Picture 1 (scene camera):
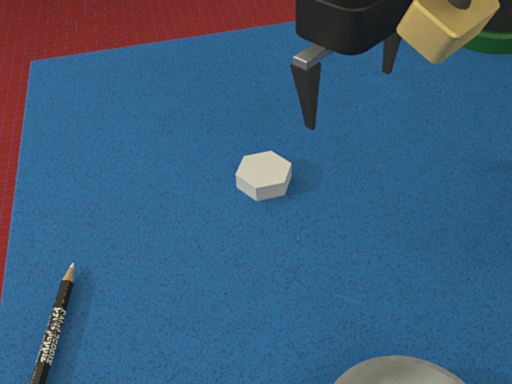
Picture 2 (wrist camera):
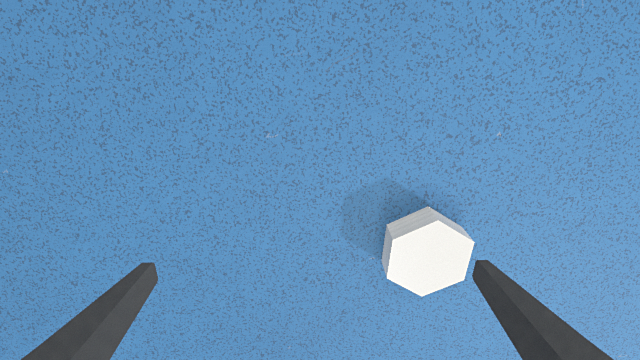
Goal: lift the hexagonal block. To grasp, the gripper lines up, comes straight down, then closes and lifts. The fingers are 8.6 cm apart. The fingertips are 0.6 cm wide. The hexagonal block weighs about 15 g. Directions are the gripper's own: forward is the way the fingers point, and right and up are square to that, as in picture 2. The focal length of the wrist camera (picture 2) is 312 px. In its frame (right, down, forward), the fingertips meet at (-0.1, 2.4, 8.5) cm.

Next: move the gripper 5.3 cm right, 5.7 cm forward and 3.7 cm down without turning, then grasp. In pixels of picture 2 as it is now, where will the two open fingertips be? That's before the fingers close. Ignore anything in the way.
(337, 254) and (513, 253)

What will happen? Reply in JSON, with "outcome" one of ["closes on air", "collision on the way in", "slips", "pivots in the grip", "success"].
{"outcome": "success"}

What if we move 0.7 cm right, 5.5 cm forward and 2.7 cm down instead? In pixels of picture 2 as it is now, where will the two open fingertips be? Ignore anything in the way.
(238, 238) and (422, 237)

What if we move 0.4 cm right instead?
(172, 270) and (490, 268)

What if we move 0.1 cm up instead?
(155, 267) and (474, 264)

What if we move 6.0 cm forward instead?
(219, 182) and (411, 181)
